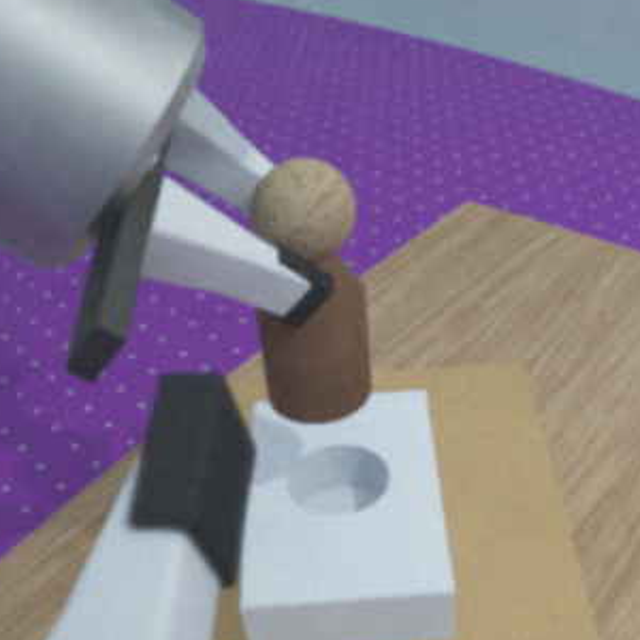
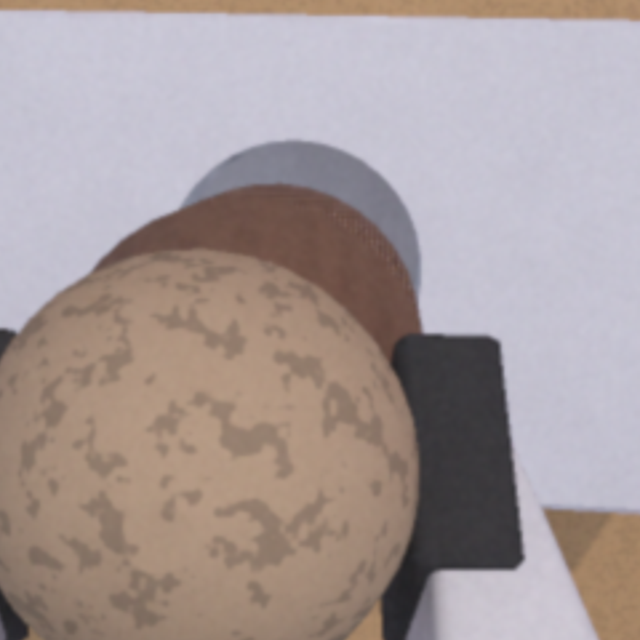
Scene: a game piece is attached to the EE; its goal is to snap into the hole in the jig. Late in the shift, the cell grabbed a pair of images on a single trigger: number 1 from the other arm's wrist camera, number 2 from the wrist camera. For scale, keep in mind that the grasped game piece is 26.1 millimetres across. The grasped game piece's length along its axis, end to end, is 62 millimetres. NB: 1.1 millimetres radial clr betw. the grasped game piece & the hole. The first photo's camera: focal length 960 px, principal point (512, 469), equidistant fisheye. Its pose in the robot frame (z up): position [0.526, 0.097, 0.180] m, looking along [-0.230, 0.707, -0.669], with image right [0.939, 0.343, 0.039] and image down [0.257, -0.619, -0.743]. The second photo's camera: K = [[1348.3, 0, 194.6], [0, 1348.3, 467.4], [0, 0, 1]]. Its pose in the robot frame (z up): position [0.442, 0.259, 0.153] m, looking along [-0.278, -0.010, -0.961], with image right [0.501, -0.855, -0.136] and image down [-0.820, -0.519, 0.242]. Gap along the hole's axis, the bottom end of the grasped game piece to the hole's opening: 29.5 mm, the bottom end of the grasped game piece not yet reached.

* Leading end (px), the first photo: (320, 392)
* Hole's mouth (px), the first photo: (338, 478)
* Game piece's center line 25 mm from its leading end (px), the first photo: (311, 308)
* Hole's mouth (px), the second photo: (290, 273)
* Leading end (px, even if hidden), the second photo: (271, 333)
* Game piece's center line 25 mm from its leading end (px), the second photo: (242, 385)
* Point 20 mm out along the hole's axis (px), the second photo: (276, 295)
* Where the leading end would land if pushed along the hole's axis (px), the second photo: (293, 293)
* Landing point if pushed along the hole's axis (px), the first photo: (329, 480)
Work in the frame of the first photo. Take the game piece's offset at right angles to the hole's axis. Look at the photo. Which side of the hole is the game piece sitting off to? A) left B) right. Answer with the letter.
A
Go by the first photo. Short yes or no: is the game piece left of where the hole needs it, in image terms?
Yes
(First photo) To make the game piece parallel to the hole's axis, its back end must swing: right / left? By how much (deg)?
0 degrees
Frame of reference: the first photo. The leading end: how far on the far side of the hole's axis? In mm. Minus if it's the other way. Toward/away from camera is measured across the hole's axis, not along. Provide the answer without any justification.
0
